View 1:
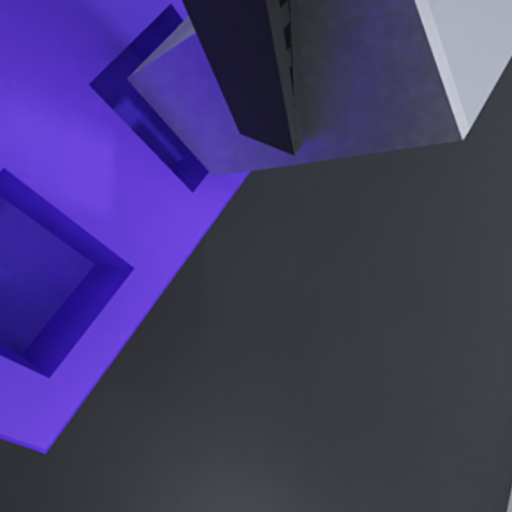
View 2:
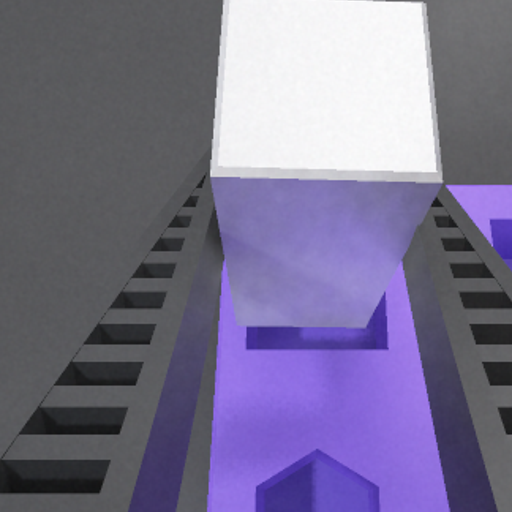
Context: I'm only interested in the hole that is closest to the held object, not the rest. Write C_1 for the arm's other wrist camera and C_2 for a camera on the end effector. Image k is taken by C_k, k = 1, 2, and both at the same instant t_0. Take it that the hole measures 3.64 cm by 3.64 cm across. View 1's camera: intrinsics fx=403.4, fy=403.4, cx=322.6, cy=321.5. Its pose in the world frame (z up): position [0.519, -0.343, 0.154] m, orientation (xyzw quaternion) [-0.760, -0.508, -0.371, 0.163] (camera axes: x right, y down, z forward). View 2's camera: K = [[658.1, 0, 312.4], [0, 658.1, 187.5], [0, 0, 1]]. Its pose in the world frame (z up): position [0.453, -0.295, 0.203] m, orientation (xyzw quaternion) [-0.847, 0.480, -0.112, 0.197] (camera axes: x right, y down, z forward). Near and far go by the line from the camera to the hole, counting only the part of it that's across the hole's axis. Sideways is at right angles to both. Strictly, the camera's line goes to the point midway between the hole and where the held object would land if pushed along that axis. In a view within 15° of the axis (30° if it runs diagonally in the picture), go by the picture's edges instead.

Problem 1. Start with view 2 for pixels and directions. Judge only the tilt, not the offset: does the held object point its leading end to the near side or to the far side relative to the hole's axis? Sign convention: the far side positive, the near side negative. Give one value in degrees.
0
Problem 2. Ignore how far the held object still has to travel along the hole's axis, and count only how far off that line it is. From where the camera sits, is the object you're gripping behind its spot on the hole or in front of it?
Behind
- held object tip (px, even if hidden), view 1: [205, 95]
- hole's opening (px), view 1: [182, 102]
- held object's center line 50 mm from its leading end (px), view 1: [323, 44]
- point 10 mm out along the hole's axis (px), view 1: [200, 94]
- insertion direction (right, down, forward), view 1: [-0.73, -0.13, 0.67]
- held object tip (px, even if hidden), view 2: [301, 266]
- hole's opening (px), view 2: [316, 281]
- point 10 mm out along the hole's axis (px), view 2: [317, 269]
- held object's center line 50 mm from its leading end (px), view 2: [313, 181]
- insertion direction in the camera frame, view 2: [0.00, 0.44, 0.90]
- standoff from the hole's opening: 6 mm
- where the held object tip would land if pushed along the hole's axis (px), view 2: [301, 274]
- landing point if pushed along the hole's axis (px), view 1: [195, 100]
